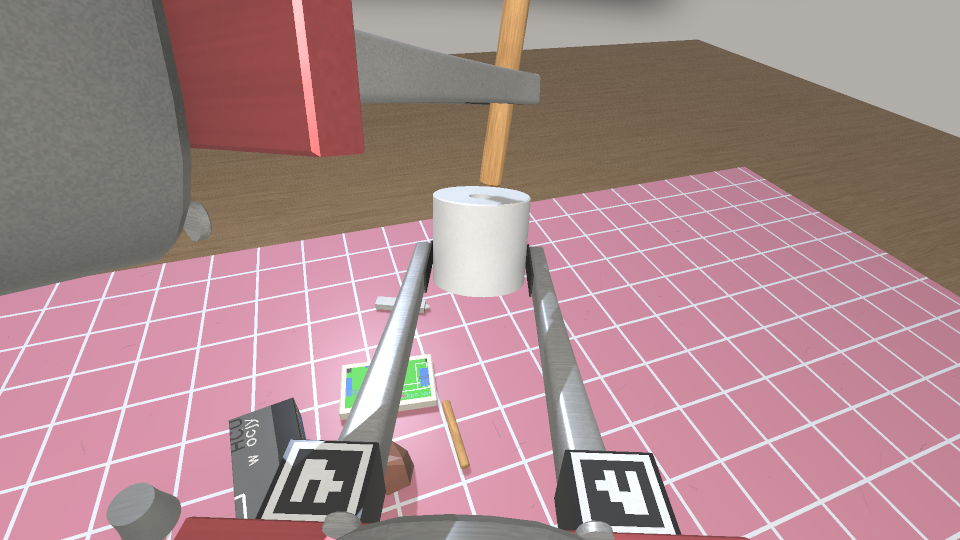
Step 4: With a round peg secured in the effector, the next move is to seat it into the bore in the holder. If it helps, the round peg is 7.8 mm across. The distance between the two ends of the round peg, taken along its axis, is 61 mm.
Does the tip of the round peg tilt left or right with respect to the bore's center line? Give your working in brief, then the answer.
Tip at (490, 184)
50 mm back along its center line: (513, 21)
If it were straight, that would be at (497, 21)
The difference has a component of 16.0 px right
At about 3.28 px/mm, that's 16.0 / 3.28 = 4.9 mm
Its rear end leans asin(4.9 / 50) = 6° that way, so its tip points left
Final answer: left
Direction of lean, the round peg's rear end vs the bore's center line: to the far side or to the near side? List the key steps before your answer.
If it were straight, the round peg would be seen about 81° from end-on
It's seen about 77° from end-on
Its rear end leans 81 - 77 = 4° to the near side, so its tip points to the far side
Final answer: near side
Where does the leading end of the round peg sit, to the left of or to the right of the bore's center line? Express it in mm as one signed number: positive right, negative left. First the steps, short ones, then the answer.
Tip at (490, 184), bore at (480, 196)
Gap along the axis ≈ 4.2 mm
Pushed straight in, it lands at (489, 196)
Its miss has a component of 8.8 px right
Scale that way ≈ 2.84 px/mm
Offset = 8.8 / 2.84 = 3.1 mm
Final answer: +3.1
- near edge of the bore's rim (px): (480, 198)
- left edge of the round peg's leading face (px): (481, 183)
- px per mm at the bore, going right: 2.8
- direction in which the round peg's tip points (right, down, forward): [-0.13, 0.90, 0.41]
